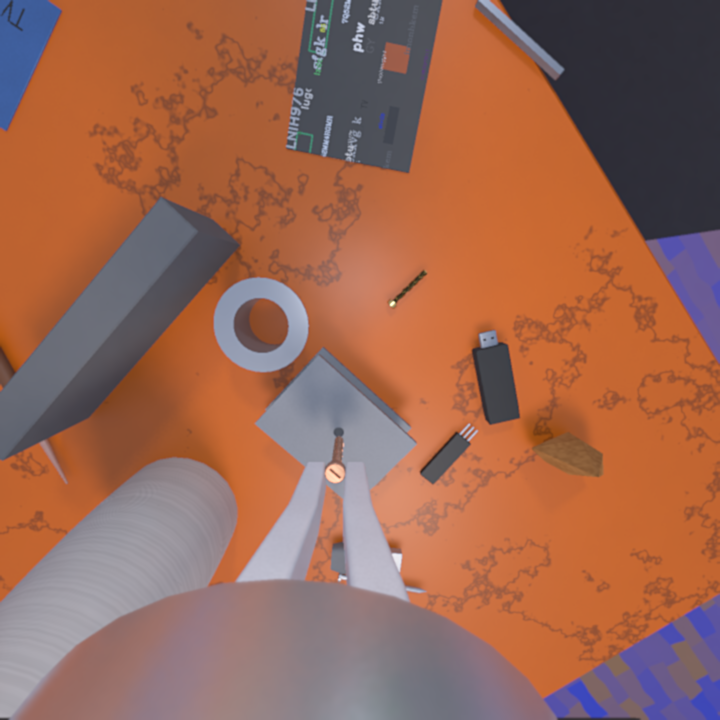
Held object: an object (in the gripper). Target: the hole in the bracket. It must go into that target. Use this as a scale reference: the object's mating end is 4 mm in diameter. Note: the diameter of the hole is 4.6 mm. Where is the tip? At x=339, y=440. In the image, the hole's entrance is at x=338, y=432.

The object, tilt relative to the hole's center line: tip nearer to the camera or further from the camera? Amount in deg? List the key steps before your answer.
Tip at x=339, y=440
30 mm back along its center line: x=335, y=472
If it were straight, that would be at x=335, y=472
The difference has a component of 0.0 px nearer to the camera
At about 2.62 px/mm, that's 0.0 / 2.62 = 0.0 mm
Its tail end leans asin(0.0 / 30) = 0° that way
Answer: 0°
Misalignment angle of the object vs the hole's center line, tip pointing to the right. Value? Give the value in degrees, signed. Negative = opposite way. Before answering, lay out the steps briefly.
Tip at x=339, y=440
30 mm back along its center line: x=335, y=472
If it were straight, that would be at x=335, y=472
The difference has a component of 0.2 px to the right
At about 2.82 px/mm, that's 0.2 / 2.82 = 0.1 mm
Its tail end leans asin(0.1 / 30) = 0° that way
Answer: 0
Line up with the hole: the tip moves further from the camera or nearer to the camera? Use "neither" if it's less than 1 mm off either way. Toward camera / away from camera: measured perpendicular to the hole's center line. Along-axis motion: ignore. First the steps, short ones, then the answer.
Tip at x=339, y=440, hole at x=338, y=432
Gap along the axis ≈ 1.5 mm
Pushed straight in, it lands at x=339, y=439
Its miss has a component of 6.7 px further from the camera
Scale that way ≈ 2.2 px/mm
Offset = 6.7 / 2.2 = 3.0 mm
Answer: nearer
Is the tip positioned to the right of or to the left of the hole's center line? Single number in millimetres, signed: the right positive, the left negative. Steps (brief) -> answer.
Tip at x=339, y=440, hole at x=338, y=432
Gap along the axis ≈ 1.5 mm
Pushed straight in, it lands at x=339, y=439
Its miss has a component of 1.4 px to the right
Scale that way ≈ 2.32 px/mm
Offset = 1.4 / 2.32 = 0.6 mm
Answer: 0.6
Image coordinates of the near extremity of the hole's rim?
x=339, y=427
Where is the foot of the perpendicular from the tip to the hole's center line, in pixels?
x=338, y=433
